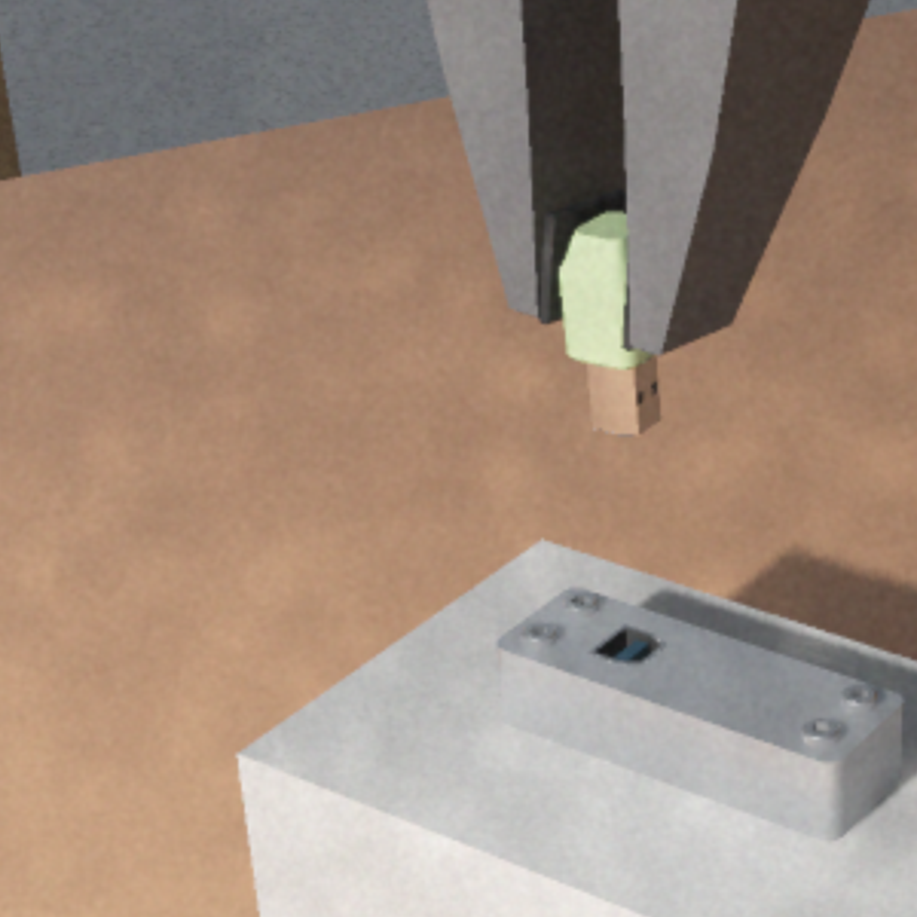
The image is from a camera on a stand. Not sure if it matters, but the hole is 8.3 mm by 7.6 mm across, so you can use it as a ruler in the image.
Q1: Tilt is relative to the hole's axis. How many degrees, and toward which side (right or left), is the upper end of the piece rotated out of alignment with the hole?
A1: 2° to the left

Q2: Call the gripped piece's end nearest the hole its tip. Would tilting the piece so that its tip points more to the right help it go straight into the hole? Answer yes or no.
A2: no

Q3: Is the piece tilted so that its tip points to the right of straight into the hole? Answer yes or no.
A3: yes

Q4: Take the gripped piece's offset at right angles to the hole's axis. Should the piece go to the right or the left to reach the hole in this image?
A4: The left

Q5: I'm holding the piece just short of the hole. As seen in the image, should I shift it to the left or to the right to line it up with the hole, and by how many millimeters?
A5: To the left, 1 mm

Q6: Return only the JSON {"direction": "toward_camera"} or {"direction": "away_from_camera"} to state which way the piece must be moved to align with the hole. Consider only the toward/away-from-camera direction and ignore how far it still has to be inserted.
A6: {"direction": "toward_camera"}
